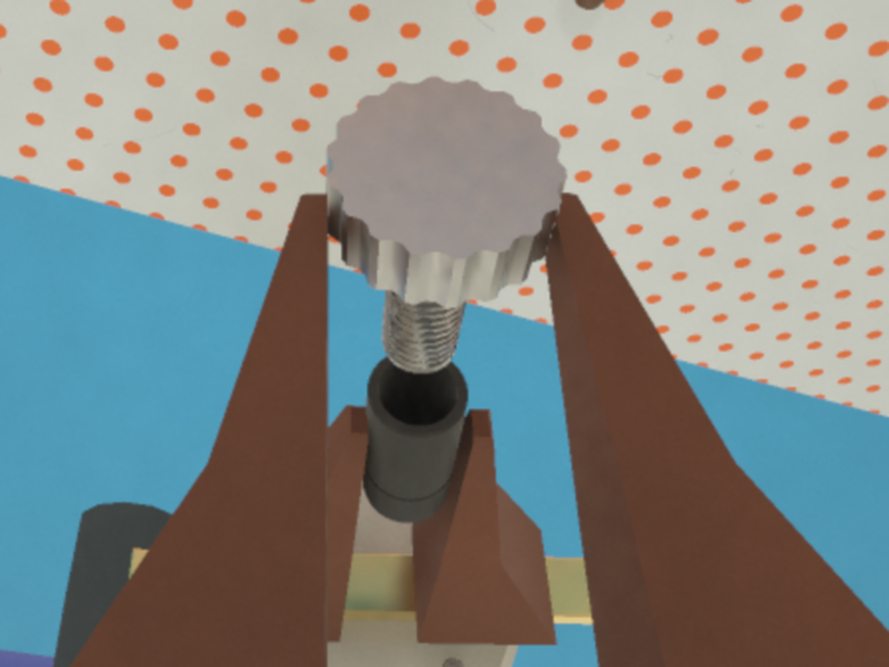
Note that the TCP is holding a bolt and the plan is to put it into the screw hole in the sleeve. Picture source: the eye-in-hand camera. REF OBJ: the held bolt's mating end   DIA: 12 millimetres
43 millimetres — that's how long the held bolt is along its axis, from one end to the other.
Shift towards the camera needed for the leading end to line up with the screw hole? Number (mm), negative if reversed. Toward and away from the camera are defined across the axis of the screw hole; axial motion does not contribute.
4.6
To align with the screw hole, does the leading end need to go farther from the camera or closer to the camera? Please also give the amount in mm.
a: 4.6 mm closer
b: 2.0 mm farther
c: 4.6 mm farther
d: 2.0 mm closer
a
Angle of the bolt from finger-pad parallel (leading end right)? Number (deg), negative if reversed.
-0.4
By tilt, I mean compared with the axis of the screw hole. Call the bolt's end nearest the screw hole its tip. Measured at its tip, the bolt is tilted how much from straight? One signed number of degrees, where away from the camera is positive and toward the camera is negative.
+1.6°
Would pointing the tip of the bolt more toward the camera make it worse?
No
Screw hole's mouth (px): [417, 390]
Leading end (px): [419, 341]
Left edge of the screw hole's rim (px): [378, 384]
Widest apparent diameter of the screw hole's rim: 80 px
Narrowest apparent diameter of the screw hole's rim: 69 px
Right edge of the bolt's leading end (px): [455, 347]
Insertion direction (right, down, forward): [0.00, 0.62, 0.78]
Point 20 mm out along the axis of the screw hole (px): [426, 320]
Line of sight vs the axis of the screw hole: 29.3°
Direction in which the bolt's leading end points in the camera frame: [0.00, 0.60, 0.80]
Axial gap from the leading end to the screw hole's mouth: 6.8 mm
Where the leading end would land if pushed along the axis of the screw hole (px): [416, 364]
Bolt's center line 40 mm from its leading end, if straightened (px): [440, 168]
